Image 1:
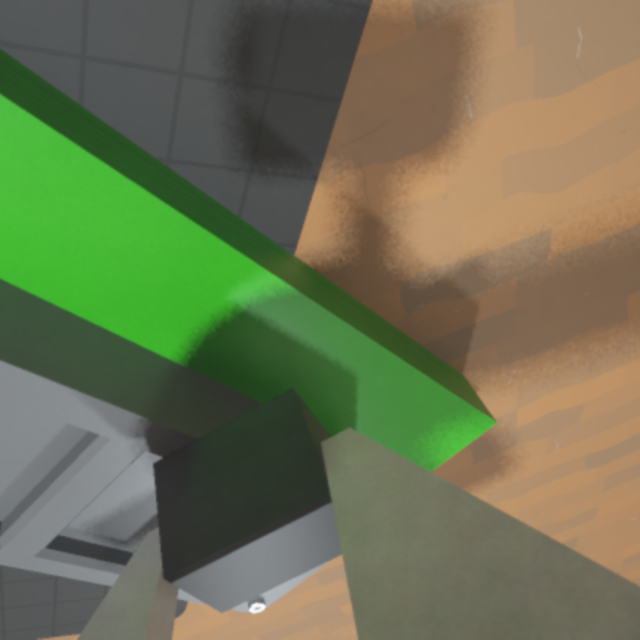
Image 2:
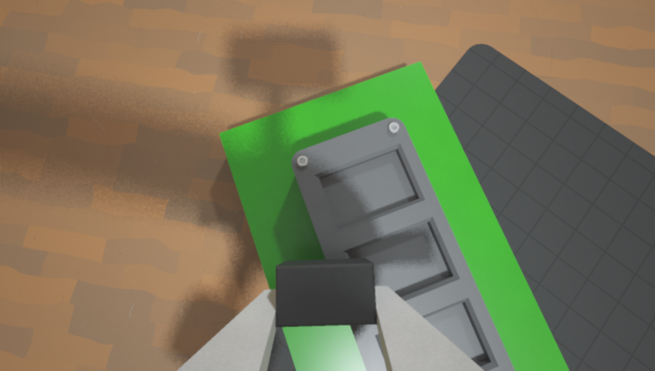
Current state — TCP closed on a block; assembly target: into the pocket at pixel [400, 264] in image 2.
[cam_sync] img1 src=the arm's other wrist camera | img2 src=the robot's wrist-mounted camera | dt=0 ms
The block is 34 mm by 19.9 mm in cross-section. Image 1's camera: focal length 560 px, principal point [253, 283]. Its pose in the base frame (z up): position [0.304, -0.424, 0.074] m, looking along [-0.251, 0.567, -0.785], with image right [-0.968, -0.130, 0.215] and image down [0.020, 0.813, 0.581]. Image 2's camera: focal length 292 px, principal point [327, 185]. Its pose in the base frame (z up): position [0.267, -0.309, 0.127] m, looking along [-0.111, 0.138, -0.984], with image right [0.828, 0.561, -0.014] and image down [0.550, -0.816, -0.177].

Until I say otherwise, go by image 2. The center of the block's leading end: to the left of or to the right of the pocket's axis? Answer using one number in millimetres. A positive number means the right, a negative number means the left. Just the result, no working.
-31.8

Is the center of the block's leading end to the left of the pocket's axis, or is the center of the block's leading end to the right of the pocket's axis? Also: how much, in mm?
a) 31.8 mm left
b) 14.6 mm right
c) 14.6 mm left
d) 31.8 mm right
a

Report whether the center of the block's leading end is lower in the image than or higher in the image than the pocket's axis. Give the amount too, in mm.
lower, 7.5 mm

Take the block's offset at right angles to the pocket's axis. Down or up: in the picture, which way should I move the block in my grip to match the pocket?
up

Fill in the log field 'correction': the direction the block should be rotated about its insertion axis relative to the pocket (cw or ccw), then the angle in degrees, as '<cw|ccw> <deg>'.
ccw 19
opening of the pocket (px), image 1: [138, 521]
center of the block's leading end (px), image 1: [243, 445]
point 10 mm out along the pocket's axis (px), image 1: [141, 562]
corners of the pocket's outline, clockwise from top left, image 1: [43, 554], [145, 457], [233, 487], [133, 573]
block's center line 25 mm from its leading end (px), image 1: [271, 555]
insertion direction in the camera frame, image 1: [-0.22, -0.58, 0.78]
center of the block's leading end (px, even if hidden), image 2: [326, 283]
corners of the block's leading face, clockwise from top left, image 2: [288, 262], [363, 260], [365, 304], [289, 306]
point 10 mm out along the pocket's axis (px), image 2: [406, 267]
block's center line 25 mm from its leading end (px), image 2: [325, 294]
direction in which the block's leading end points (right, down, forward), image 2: [0.01, 0.18, 0.98]
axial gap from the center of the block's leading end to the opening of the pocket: 0.1 mm
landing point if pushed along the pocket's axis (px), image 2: [326, 283]
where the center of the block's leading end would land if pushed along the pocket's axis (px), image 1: [243, 445]

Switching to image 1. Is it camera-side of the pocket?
Yes.

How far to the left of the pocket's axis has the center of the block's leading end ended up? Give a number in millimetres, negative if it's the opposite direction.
-25.5

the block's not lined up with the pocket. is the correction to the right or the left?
to the left
